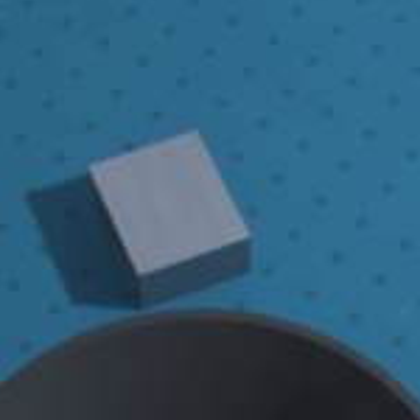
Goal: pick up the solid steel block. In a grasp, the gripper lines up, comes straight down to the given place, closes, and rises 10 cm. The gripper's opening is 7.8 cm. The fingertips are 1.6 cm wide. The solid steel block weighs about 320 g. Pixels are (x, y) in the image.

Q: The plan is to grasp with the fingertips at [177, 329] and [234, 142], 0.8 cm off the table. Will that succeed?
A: No.
